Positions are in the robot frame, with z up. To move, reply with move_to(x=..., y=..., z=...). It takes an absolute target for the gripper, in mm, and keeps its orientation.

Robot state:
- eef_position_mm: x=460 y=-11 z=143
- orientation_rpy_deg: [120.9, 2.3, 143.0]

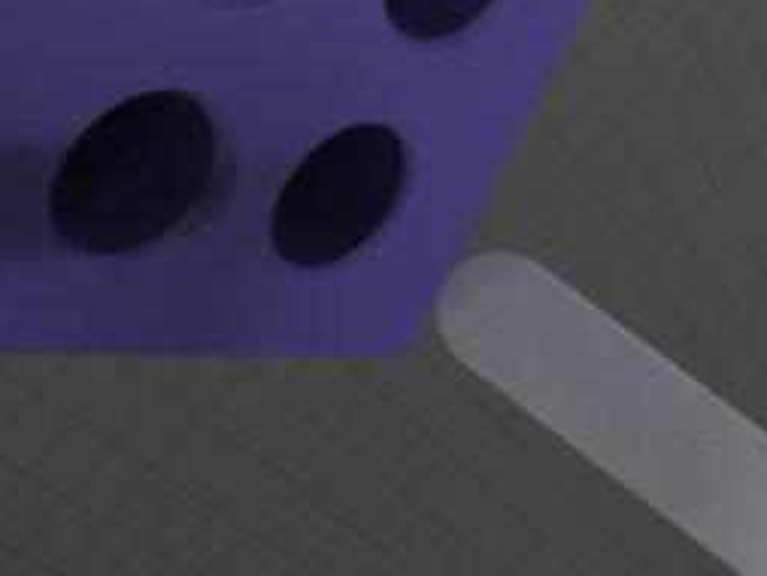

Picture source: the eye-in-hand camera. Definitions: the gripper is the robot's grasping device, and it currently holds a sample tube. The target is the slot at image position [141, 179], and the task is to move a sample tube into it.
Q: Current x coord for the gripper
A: 460
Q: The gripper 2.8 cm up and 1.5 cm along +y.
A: move_to(x=460, y=4, z=171)
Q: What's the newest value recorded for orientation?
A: [120.9, 2.3, 143.0]
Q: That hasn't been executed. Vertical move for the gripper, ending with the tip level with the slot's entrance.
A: move_to(x=460, y=-11, z=129)
